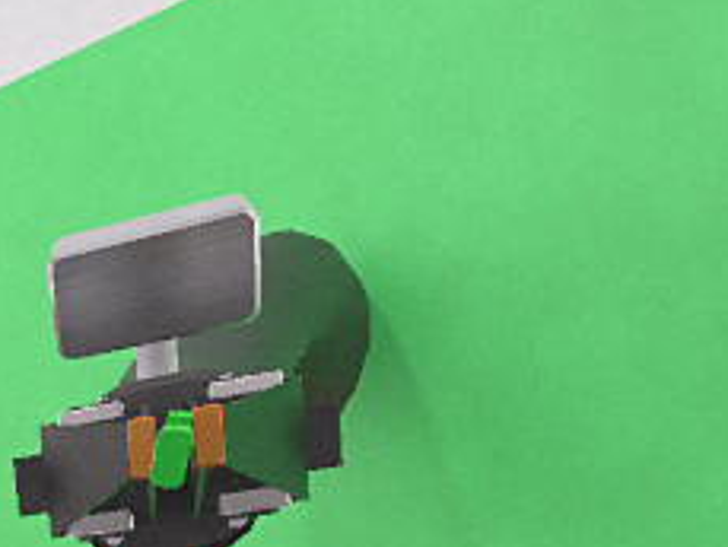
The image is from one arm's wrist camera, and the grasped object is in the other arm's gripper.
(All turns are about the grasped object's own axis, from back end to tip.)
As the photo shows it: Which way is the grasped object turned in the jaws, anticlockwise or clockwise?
clockwise
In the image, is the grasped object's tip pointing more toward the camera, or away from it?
toward
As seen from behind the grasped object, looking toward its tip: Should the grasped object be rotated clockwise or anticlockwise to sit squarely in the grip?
clockwise
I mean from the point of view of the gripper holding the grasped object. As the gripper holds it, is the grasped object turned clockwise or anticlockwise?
anticlockwise
